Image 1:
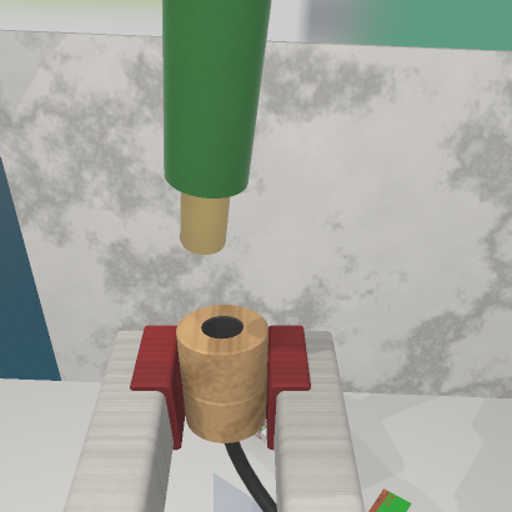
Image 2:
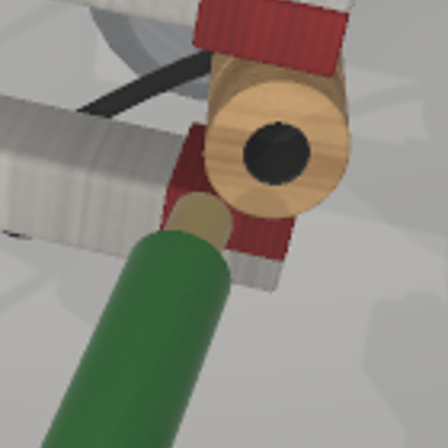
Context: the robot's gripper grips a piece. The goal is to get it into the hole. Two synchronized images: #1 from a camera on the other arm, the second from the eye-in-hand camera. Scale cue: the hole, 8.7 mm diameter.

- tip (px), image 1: [202, 241]
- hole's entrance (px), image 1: [222, 326]
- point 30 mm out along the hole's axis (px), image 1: [216, 186]
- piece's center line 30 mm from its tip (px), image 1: [214, 37]
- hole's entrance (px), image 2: [276, 154]
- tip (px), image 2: [202, 218]
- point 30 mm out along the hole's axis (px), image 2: [276, 273]
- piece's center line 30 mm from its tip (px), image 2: [136, 377]
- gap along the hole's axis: 23.6 mm
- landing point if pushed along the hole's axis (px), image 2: [209, 128]
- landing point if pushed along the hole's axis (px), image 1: [209, 353]
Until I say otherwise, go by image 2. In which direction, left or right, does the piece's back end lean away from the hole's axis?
left
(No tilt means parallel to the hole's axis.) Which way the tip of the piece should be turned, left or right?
It should be turned to the left.
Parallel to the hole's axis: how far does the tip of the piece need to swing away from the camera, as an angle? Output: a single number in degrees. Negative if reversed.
+5
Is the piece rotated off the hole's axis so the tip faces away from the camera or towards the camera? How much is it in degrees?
towards, 5°
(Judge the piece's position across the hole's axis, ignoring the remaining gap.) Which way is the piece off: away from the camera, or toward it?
toward
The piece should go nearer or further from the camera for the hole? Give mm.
Further, 3.8 mm.
